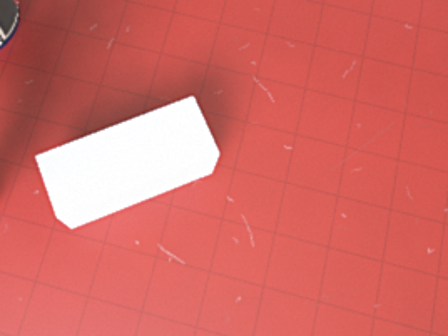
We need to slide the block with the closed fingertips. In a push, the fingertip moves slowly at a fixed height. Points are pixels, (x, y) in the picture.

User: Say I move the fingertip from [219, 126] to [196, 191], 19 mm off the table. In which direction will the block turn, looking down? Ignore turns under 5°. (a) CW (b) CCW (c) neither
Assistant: a

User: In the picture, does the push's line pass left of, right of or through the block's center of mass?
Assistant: Right of it

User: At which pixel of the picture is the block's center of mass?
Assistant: [129, 165]

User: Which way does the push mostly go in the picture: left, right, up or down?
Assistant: down
